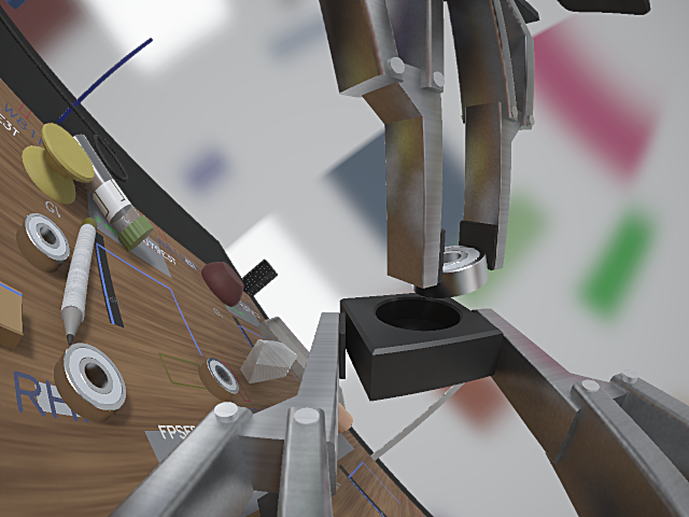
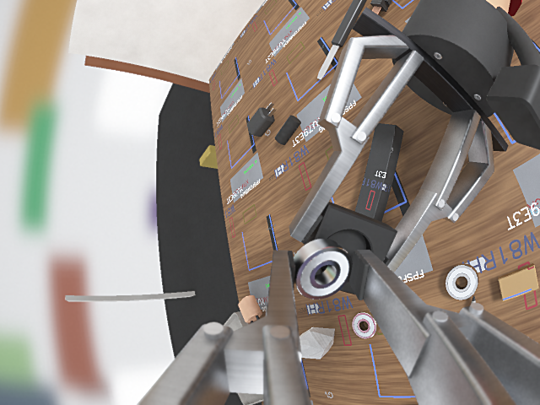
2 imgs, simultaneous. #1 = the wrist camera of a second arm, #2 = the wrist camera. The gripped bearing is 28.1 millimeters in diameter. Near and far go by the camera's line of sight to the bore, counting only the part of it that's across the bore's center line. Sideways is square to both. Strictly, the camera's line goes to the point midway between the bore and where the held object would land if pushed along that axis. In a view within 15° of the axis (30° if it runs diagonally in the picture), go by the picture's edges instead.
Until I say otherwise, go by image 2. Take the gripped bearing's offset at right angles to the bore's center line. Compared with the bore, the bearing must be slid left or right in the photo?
Right
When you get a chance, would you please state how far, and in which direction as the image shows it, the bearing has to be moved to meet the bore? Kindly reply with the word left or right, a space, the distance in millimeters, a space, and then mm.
right 14 mm
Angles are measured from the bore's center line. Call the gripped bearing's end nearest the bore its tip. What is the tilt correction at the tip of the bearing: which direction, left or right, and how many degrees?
Right, 9°
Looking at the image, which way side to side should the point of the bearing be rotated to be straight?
Right
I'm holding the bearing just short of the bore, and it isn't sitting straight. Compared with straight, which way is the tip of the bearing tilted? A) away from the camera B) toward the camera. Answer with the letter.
B
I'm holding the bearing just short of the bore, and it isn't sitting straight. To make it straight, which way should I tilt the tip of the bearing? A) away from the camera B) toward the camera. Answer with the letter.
A
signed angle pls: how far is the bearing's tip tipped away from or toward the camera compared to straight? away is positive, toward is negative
-12°
